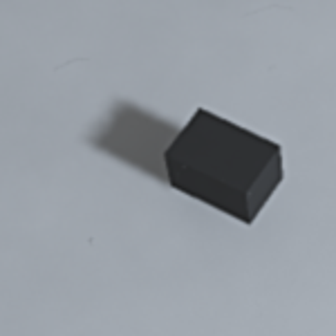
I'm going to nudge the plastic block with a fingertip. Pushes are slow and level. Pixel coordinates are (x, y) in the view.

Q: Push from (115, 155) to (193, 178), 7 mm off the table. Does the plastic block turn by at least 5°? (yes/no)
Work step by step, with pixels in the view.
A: In the view, it goes mostly right.
The center of mass is at (224, 166). Projected to the push's height, it's at (225, 170).
The push's line passes below the center of mass.
Pushing right, below the center of mass, turns it counterclockwise.
Answer: yes
